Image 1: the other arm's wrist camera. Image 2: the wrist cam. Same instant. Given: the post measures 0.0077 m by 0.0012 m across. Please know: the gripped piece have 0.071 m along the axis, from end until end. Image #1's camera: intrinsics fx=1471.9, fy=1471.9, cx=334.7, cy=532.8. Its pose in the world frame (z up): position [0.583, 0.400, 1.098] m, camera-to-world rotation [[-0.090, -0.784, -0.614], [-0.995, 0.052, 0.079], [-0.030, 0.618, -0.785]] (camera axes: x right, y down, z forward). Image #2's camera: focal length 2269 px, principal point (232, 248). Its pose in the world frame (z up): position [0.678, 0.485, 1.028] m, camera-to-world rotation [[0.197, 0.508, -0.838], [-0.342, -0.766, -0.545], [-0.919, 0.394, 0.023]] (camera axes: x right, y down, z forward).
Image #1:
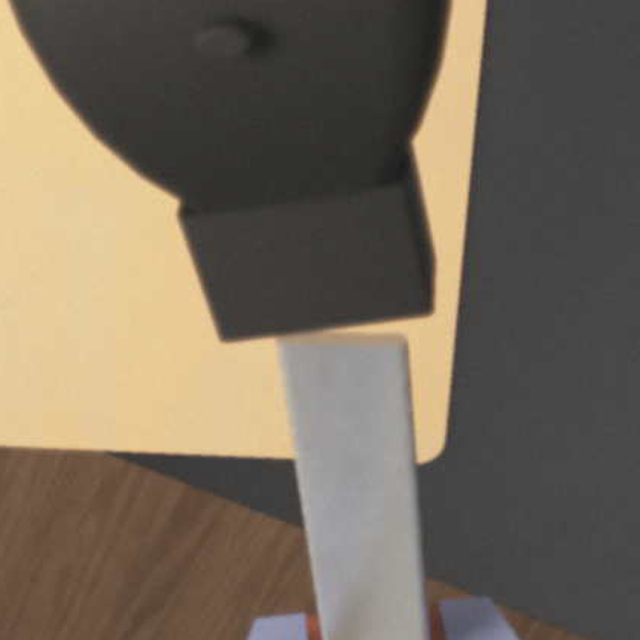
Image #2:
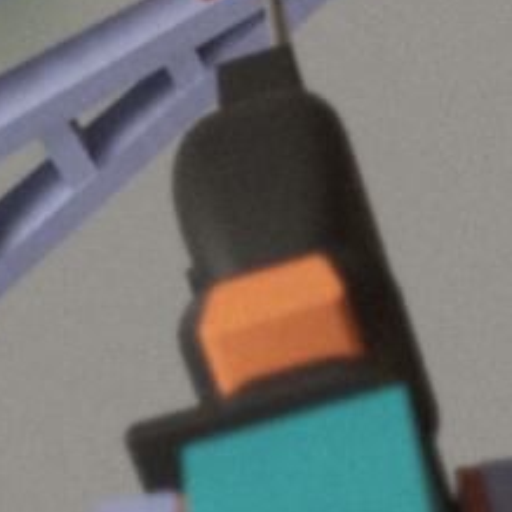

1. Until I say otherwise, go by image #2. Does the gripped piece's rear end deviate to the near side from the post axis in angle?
yes

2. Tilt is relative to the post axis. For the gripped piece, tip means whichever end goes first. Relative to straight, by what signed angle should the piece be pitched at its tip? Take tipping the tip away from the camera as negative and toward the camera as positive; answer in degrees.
+7°

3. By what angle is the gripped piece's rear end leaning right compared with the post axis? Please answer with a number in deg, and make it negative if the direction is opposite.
0

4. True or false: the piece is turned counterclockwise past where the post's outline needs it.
True

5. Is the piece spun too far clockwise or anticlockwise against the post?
anticlockwise

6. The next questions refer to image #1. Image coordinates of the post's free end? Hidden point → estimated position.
(341, 338)

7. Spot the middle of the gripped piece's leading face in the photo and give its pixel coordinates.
(329, 303)

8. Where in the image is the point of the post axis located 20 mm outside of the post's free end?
(303, 12)

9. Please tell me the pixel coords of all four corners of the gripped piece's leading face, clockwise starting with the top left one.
(231, 288), (437, 259), (435, 319), (219, 347)

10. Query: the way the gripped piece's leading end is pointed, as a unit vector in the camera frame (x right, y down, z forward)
[0.21, 0.69, 0.69]

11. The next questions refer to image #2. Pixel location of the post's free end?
(291, 100)

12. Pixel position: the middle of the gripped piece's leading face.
(277, 128)

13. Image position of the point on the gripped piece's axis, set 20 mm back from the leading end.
(295, 263)

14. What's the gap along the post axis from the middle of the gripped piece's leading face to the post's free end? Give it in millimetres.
3.5 mm

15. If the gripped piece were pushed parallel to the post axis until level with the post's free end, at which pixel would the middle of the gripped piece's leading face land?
(273, 102)

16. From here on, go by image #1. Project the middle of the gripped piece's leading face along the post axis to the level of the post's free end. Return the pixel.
(335, 352)
